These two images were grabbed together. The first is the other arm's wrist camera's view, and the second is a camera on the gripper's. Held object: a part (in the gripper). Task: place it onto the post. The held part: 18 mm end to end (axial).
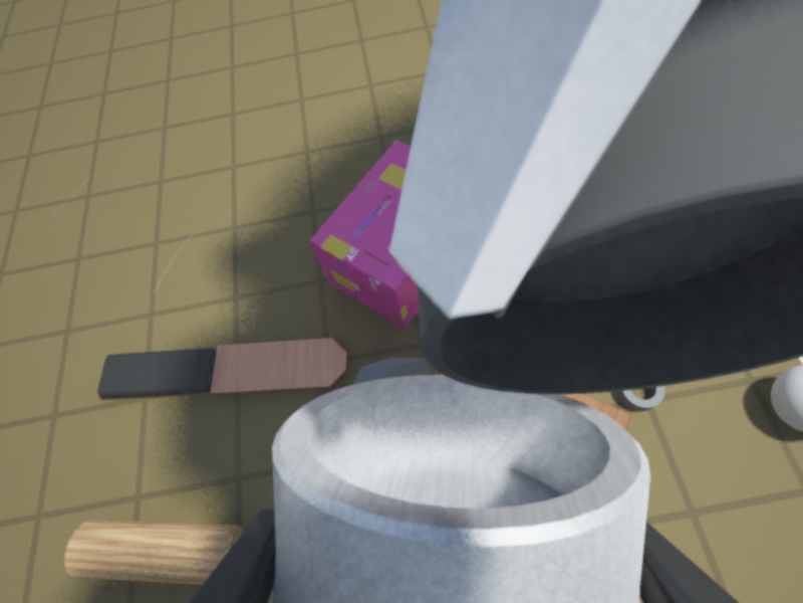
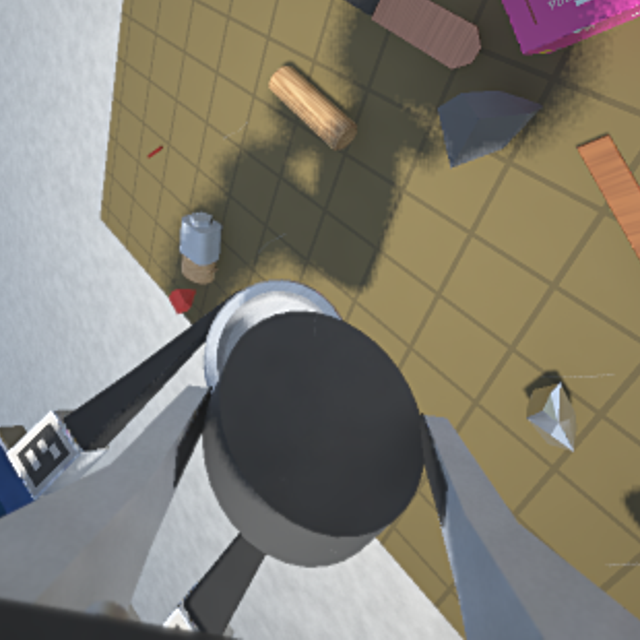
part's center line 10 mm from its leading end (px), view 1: (641, 252)

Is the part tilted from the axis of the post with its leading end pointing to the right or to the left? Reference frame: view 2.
left

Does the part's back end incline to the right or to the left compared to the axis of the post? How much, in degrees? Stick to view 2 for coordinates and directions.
21° right
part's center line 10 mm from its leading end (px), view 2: (314, 418)

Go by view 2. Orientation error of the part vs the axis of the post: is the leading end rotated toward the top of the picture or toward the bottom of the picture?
down

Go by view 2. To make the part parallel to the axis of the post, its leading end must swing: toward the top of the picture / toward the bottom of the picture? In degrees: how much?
26° up

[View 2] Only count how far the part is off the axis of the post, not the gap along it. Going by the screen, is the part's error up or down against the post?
The error is down on the screen.

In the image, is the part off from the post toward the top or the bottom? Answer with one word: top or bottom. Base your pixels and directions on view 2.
bottom
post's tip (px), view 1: (453, 425)
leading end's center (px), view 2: (301, 438)
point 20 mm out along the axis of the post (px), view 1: (457, 274)
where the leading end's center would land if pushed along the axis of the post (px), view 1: (651, 464)
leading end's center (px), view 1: (664, 333)

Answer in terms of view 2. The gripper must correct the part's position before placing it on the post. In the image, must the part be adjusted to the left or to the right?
To the left

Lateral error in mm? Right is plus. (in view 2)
7.7 mm
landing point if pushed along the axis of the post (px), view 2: (302, 436)
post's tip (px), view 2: (277, 353)

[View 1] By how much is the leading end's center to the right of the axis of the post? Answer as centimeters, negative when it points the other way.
2.31

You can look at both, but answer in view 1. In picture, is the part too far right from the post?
Yes
